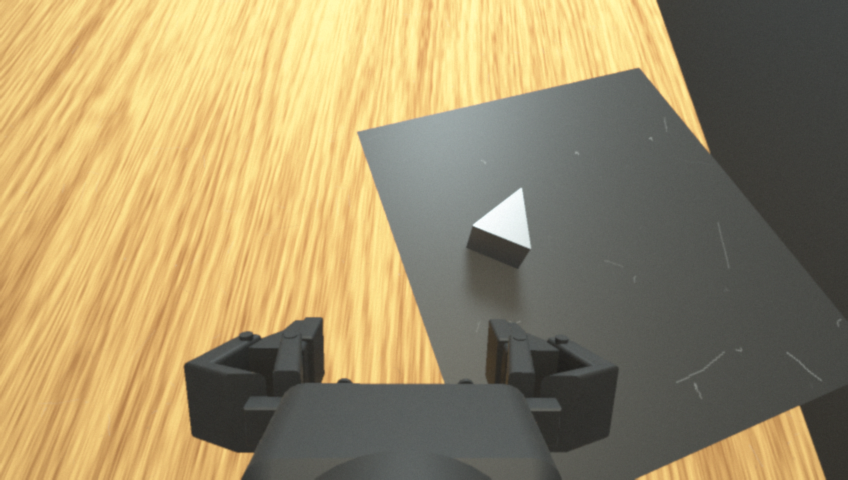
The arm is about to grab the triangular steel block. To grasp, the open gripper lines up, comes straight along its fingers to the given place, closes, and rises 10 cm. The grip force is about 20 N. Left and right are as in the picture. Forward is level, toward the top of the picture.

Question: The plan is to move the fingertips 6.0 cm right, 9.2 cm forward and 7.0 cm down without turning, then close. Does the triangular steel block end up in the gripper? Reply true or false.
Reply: true

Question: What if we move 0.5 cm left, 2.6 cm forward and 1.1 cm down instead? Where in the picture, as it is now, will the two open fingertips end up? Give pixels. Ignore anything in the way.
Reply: (323, 293) and (467, 295)

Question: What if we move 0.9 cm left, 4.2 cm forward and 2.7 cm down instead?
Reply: (324, 273) and (453, 275)
